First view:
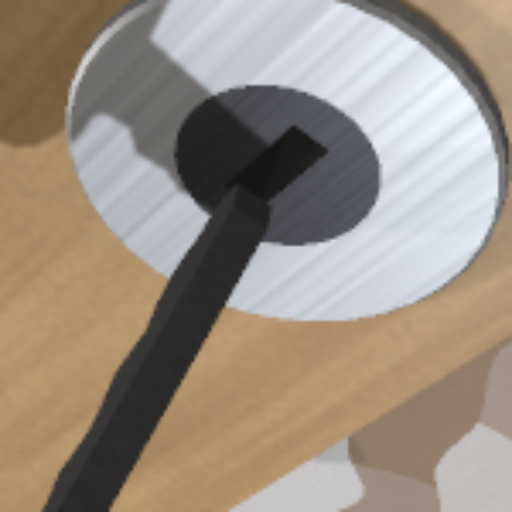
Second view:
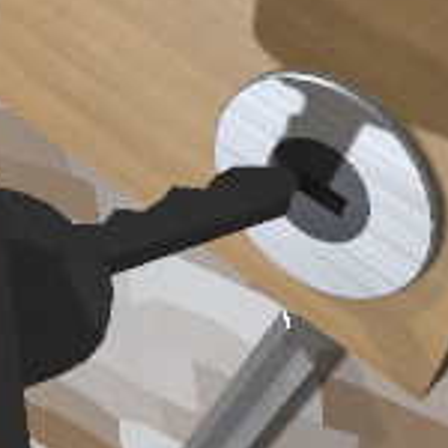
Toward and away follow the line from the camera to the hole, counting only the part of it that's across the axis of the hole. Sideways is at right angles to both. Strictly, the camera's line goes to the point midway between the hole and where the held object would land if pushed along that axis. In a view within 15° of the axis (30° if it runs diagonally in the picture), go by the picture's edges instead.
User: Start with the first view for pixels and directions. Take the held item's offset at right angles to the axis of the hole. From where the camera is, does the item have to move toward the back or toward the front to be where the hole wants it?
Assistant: front

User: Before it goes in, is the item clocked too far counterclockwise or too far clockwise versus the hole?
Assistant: counterclockwise

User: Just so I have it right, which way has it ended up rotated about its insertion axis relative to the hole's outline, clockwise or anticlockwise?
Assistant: Anticlockwise

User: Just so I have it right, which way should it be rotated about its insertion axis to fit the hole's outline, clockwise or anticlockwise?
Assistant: Clockwise

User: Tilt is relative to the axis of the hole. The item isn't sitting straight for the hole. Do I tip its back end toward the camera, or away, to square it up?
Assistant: Toward

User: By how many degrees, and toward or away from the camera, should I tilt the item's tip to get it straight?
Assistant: 15 degrees, away from the camera.

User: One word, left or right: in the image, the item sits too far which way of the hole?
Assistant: left

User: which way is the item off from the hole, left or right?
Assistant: left

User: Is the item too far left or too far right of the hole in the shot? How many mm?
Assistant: Left, 1 mm

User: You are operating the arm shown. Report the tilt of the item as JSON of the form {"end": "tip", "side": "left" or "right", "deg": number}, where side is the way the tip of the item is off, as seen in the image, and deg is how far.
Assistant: {"end": "tip", "side": "right", "deg": 9}
